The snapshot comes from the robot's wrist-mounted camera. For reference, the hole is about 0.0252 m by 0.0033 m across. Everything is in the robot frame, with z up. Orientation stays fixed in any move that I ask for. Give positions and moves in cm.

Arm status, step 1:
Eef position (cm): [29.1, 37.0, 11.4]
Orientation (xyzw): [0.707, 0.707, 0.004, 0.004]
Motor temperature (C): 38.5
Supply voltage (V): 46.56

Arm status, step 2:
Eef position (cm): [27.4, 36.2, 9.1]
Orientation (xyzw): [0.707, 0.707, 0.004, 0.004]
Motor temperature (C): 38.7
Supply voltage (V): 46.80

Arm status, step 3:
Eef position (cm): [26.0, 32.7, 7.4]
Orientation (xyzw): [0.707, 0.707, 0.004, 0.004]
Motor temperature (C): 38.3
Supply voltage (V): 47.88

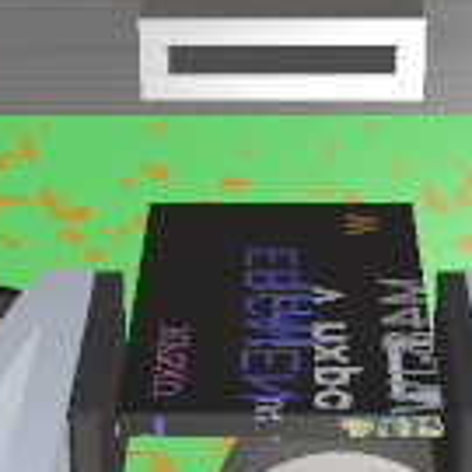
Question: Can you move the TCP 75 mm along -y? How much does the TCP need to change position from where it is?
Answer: [0.0, -7.5, 0.0]
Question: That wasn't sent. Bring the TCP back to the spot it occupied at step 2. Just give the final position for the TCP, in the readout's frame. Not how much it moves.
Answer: [27.4, 36.2, 9.1]
